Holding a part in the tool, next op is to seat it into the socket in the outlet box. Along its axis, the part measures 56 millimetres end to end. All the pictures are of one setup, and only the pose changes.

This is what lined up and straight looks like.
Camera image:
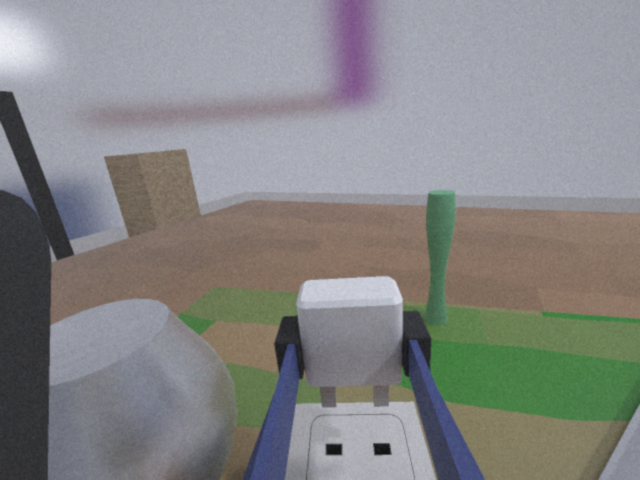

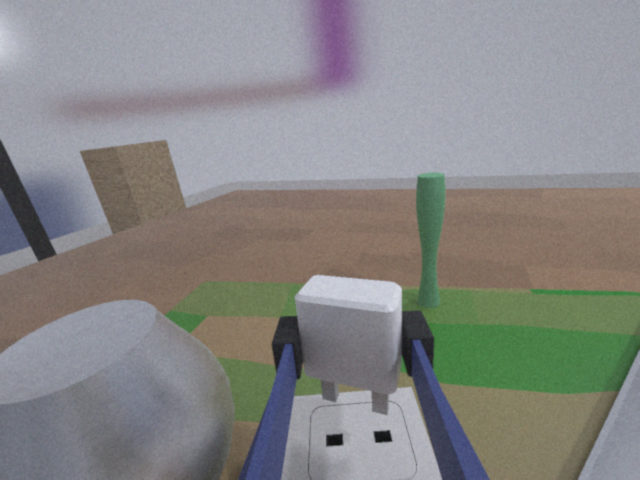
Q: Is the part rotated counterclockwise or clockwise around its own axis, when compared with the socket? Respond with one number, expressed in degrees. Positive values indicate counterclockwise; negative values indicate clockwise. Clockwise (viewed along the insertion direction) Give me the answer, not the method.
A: -20

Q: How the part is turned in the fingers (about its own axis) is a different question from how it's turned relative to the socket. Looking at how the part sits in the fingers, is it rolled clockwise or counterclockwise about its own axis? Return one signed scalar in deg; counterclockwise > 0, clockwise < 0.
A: -18

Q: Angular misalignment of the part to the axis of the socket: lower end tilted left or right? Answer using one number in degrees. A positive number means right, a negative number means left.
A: -2

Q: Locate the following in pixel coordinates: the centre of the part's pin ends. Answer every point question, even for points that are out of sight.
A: [355, 404]
